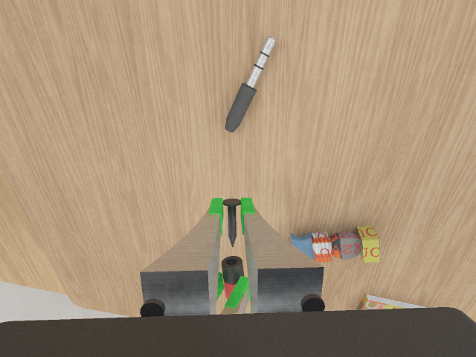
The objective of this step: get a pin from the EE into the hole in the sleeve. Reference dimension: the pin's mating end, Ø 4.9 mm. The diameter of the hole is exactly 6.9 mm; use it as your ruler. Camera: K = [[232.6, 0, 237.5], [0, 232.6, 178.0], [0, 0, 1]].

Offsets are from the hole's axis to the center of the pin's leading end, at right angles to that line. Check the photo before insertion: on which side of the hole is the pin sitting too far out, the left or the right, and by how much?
The right, 1.6 mm
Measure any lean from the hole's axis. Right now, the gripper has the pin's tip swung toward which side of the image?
Left
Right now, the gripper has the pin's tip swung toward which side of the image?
Left
